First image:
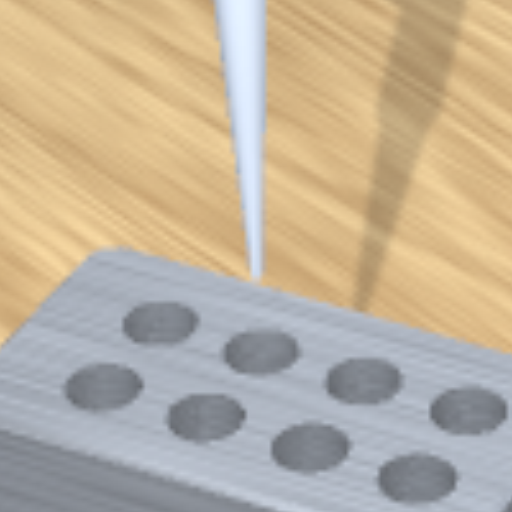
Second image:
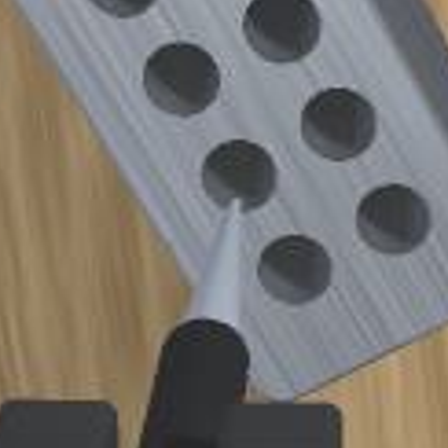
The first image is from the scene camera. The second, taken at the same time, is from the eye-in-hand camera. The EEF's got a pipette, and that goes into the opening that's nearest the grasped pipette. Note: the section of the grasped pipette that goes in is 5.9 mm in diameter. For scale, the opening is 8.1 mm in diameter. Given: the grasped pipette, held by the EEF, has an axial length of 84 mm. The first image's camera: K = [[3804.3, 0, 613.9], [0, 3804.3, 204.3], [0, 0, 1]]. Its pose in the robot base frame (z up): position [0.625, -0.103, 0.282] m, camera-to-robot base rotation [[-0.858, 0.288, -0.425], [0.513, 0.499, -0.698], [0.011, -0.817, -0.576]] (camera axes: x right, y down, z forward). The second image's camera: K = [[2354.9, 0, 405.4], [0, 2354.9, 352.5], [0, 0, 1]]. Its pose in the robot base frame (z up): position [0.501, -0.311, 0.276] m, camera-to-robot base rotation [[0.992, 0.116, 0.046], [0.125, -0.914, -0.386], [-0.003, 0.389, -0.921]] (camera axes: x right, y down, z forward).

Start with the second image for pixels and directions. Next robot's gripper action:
It's lined up and straight, so slide it straight in.
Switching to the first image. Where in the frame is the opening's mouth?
(260, 352)
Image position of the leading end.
(256, 276)
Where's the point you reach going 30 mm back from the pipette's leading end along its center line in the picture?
(242, 29)
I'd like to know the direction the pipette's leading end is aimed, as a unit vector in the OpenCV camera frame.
[-0.01, 0.82, 0.58]
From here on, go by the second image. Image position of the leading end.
(235, 204)
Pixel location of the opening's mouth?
(239, 176)
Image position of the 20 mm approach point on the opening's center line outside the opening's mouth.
(225, 241)
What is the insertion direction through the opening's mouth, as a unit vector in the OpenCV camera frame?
[0.00, -0.39, 0.92]
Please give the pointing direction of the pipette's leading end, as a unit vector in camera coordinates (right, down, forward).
[0.00, -0.39, 0.92]
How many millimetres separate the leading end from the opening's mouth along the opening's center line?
10.3 mm
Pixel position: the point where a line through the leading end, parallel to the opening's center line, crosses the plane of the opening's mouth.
(242, 171)
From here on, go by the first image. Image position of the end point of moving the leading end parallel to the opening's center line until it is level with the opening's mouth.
(260, 355)
